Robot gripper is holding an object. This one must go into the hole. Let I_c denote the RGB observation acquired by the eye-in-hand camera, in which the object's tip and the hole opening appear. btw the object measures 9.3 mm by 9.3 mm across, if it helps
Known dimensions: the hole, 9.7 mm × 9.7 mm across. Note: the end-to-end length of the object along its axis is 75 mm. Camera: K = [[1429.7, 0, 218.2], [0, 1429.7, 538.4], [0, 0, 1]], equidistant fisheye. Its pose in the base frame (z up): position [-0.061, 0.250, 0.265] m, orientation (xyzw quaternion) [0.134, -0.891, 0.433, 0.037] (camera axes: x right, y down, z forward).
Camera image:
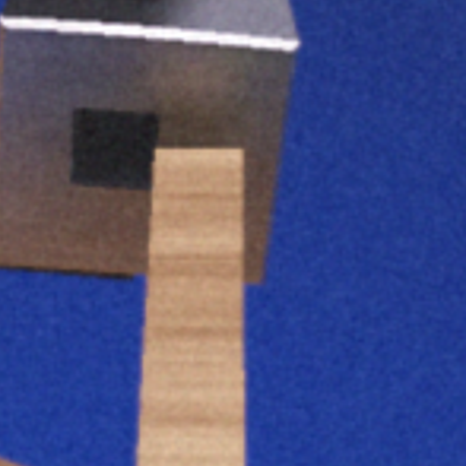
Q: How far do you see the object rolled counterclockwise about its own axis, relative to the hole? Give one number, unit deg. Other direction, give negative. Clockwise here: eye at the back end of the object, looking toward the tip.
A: 6

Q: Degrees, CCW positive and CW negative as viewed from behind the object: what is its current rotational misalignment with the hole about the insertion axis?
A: 6°

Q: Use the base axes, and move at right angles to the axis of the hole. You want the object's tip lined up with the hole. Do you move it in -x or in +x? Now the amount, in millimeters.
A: +x, 9 mm

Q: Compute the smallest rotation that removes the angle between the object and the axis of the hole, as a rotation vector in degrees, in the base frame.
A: [18, 4, -1]

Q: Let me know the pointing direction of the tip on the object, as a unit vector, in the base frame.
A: [0.24, -0.93, 0.29]
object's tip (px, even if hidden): (199, 177)
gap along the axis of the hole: 6 mm
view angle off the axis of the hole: 23°

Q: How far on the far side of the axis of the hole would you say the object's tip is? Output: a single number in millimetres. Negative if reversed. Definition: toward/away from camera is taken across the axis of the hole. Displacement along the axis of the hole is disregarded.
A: 1
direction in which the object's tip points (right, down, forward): [0.01, -0.83, 0.55]
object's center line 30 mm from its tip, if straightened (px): (204, 308)

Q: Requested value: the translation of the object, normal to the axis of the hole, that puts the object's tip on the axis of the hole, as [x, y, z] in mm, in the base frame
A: [9.3, 2.2, -0.8]
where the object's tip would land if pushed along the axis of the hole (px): (198, 155)
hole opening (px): (113, 149)
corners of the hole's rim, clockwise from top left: (73, 107), (160, 113), (152, 191), (68, 185)

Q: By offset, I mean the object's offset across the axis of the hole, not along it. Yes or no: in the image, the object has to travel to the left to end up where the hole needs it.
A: Yes

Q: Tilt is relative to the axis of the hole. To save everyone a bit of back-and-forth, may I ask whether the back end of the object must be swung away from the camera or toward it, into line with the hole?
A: Toward

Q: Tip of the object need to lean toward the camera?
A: No
